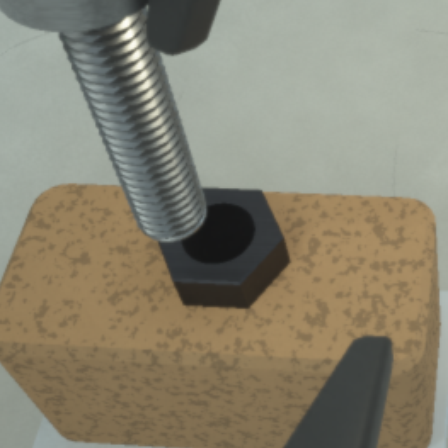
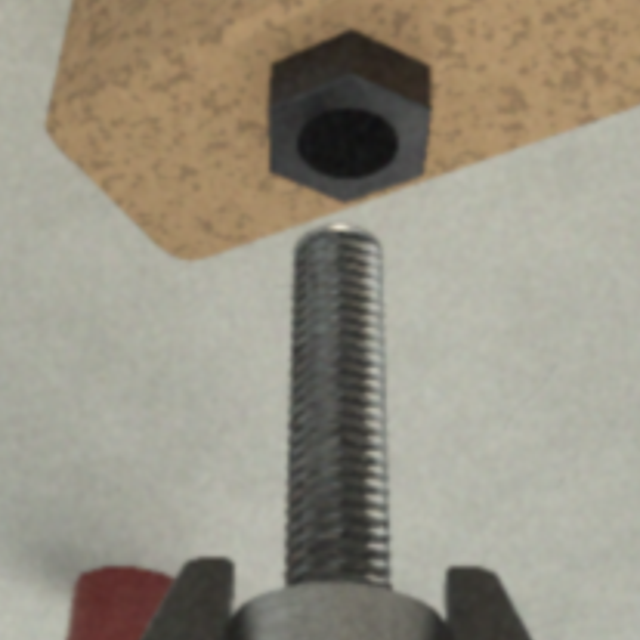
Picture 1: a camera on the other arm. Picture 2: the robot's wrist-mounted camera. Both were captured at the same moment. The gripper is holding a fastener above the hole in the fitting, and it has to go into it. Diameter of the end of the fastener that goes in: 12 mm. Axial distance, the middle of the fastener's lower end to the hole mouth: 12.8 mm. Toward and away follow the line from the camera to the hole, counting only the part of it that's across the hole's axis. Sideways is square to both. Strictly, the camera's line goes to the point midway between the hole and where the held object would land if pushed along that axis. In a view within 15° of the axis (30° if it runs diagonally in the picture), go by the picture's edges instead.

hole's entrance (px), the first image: (218, 232)
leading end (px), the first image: (172, 214)
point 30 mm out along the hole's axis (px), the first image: (179, 125)
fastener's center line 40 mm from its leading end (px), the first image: (110, 42)
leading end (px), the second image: (338, 251)
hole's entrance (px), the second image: (347, 144)
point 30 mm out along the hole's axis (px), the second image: (343, 328)
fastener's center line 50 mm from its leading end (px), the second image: (337, 607)
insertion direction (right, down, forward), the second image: [0.08, -0.82, 0.57]
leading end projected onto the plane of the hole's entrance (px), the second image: (340, 178)
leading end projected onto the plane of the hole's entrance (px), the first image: (190, 256)

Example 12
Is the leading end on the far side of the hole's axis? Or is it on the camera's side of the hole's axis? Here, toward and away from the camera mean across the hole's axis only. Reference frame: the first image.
camera's side

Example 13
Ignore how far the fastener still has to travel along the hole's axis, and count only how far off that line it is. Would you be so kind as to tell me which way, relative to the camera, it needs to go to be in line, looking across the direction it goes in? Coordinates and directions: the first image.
Away from the camera

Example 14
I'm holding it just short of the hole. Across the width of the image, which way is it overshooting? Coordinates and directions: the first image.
To the left.

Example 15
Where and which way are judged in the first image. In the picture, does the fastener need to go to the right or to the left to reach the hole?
It needs to go to the right.

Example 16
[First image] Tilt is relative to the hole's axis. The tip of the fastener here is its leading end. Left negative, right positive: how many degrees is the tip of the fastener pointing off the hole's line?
-2°

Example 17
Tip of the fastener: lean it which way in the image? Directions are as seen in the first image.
Right
